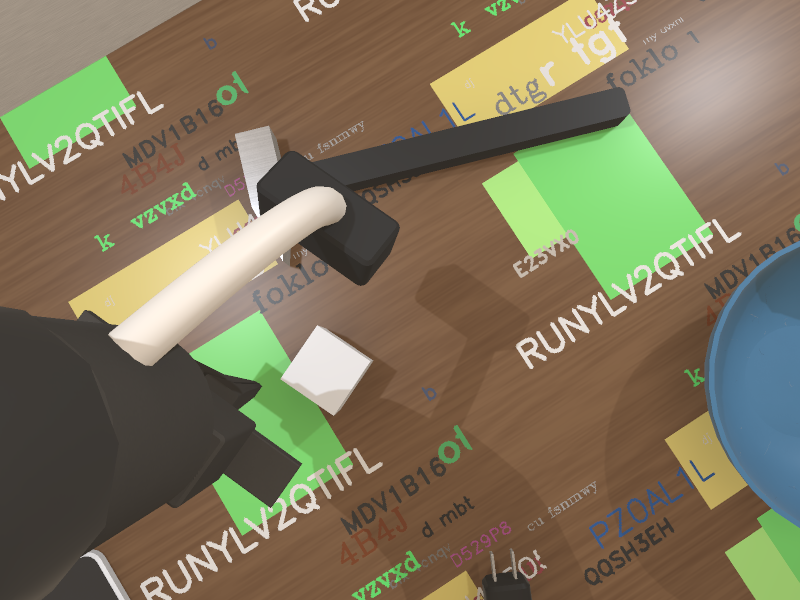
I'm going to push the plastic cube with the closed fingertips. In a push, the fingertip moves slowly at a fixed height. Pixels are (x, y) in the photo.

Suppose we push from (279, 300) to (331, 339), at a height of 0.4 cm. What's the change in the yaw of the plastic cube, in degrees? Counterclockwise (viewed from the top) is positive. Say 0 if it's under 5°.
-15
